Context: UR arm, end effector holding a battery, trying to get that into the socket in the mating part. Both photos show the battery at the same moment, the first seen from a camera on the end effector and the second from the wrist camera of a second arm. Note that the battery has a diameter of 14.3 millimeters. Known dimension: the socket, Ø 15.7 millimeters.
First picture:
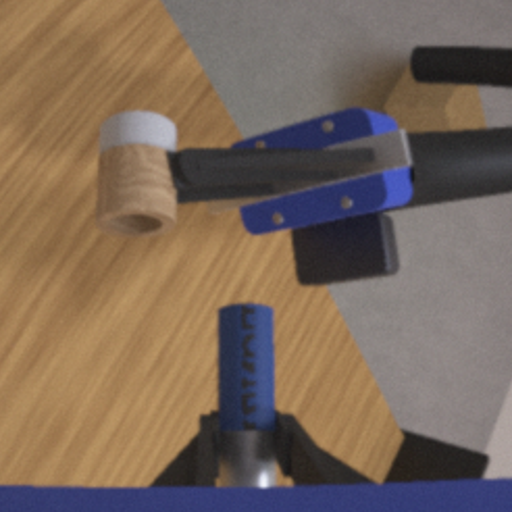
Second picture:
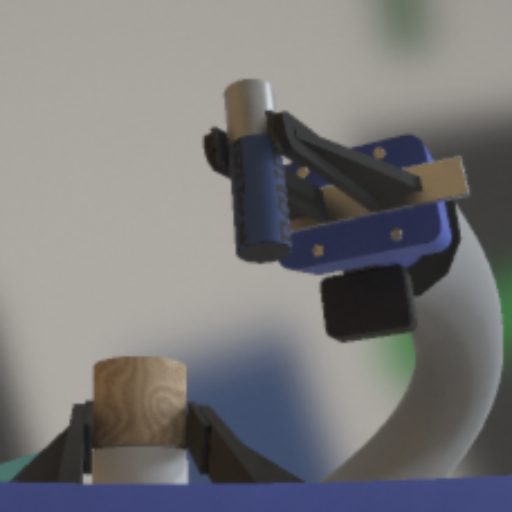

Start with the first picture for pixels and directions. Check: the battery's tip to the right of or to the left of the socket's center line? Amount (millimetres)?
Right, 29.2 mm

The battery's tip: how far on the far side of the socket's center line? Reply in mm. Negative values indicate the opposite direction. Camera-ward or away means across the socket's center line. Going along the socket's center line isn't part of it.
-12.7

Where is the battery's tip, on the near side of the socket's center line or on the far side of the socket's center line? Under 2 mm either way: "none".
Near side
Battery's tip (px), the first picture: x=245, y=309
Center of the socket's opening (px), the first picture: x=135, y=224
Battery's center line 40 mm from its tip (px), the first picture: x=247, y=467
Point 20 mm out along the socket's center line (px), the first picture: x=134, y=292
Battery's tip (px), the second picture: x=264, y=253
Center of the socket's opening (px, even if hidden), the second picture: x=139, y=367
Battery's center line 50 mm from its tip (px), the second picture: x=248, y=92
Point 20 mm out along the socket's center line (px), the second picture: x=139, y=290
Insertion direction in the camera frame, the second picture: [0.00, 0.97, -0.22]
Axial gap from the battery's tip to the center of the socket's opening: 28.1 mm
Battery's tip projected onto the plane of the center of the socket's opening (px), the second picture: x=270, y=362
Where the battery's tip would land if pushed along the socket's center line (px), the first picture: x=242, y=206

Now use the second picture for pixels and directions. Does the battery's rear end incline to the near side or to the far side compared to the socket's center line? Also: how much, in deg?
Far side, 1°

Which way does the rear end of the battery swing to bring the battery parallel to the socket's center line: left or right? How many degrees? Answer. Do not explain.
Right, 1°

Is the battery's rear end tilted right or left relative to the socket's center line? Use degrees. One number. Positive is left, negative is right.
1
